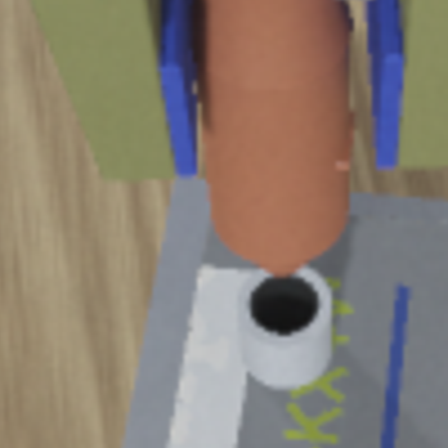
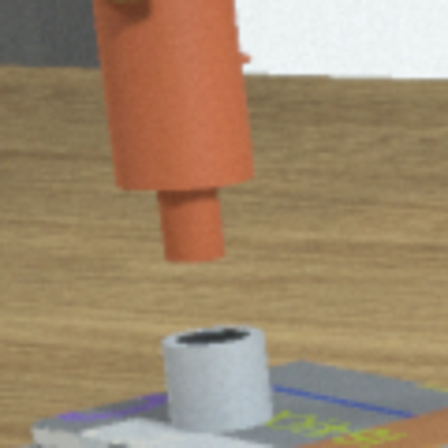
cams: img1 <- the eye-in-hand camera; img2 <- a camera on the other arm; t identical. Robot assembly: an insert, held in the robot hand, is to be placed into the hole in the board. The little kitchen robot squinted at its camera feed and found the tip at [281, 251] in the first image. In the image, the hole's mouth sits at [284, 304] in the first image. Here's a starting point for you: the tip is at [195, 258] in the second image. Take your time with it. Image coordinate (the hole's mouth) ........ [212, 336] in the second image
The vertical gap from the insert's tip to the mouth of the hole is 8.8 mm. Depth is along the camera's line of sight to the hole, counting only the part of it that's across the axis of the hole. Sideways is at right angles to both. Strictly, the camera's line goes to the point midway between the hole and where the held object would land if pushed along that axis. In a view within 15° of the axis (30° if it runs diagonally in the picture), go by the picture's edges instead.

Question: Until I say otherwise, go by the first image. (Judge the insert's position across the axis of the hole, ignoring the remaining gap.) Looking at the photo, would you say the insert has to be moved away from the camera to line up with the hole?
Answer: No

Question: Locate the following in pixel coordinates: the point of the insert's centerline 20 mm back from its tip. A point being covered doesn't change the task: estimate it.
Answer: [276, 141]

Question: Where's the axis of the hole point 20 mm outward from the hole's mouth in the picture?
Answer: [279, 203]

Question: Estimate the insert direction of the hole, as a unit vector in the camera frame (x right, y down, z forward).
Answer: [0.01, 0.58, 0.81]

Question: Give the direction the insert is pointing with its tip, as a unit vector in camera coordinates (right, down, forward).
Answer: [0.01, 0.58, 0.81]

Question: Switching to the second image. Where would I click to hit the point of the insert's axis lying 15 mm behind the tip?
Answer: [179, 122]

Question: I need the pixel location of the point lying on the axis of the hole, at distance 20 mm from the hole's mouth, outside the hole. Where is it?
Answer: [191, 158]

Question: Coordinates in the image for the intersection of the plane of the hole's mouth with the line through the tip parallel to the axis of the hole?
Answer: [204, 335]

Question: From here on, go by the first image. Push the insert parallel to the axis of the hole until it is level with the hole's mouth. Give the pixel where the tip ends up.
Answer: [284, 294]

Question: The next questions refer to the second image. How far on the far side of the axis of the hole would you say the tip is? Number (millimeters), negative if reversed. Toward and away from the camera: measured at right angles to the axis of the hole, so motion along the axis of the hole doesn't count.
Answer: 1.0
